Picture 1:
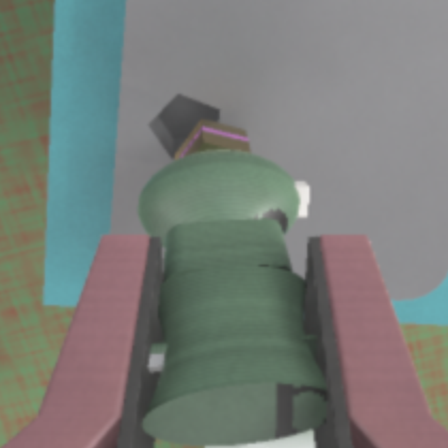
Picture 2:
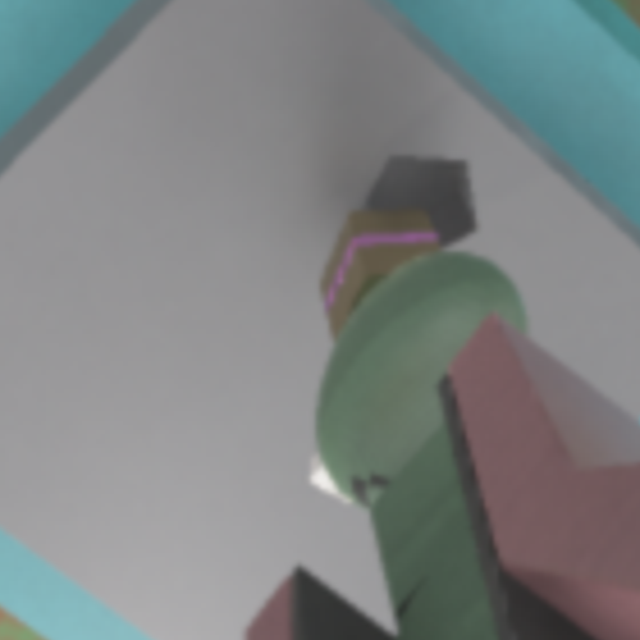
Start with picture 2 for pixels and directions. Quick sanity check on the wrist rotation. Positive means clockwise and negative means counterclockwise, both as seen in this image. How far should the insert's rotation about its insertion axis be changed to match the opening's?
6°

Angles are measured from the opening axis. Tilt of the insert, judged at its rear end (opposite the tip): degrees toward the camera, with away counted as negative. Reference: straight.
-4°

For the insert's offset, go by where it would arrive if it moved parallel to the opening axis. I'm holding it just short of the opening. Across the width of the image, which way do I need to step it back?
To the right.

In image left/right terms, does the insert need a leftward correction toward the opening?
No

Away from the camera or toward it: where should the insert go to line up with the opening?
Toward it

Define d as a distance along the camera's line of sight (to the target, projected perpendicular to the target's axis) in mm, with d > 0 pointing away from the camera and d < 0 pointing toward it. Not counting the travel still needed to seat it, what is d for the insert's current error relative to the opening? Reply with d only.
1

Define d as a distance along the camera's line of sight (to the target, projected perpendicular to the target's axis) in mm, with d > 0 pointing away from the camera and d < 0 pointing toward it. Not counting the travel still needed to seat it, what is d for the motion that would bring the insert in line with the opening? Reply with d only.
-1
